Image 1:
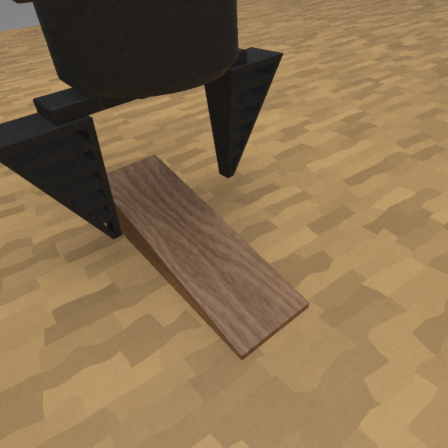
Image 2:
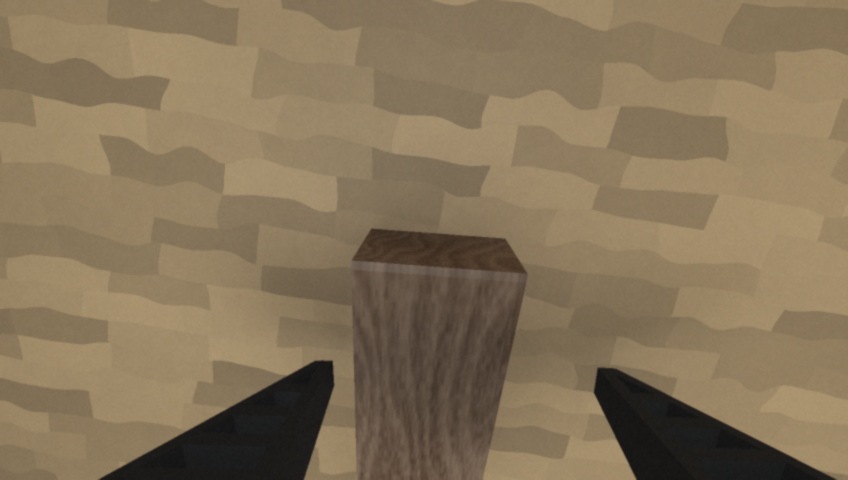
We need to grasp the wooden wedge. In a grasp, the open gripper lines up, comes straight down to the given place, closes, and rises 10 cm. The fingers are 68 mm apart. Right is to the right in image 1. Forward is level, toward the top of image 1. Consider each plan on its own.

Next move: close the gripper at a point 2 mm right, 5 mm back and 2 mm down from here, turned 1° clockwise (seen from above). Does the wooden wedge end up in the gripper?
Yes.

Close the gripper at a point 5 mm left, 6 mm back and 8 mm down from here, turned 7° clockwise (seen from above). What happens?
It's held firmly, and lifts cleanly.

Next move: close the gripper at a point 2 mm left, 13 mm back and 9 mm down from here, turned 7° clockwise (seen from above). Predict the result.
It's held firmly, and lifts cleanly.

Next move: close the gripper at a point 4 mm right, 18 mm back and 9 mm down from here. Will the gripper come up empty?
No.

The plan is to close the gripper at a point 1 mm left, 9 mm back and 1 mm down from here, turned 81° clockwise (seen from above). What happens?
A finger hits the wooden wedge on the way in.

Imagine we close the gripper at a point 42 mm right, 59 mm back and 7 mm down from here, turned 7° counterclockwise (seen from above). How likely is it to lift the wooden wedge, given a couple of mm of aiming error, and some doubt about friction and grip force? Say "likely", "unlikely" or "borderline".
unlikely

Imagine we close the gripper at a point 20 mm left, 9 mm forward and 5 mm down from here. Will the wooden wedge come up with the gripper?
Yes.

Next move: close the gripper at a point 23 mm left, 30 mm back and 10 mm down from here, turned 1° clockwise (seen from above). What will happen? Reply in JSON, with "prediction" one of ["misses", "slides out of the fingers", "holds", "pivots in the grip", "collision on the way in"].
{"prediction": "collision on the way in"}

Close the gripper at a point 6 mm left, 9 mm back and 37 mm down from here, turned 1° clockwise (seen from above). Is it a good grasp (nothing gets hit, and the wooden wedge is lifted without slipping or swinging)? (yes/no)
no
